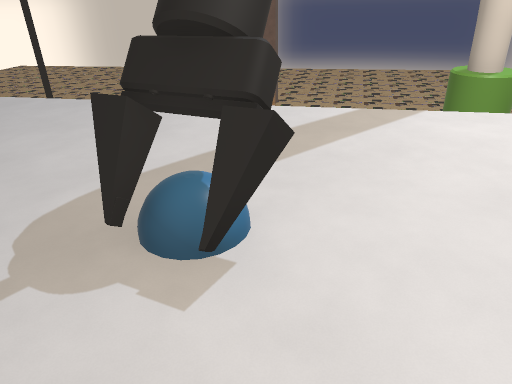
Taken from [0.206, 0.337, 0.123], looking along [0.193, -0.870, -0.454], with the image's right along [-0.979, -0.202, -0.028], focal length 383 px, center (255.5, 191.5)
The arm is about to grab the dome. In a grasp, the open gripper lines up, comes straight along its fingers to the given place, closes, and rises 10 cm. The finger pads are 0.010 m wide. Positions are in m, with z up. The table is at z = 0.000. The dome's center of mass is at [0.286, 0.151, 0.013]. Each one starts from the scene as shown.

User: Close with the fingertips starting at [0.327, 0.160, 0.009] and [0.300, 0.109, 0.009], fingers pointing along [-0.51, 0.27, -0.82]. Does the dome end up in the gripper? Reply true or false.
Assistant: false

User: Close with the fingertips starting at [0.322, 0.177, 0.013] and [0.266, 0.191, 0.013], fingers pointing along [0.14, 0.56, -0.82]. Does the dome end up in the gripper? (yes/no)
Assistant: no
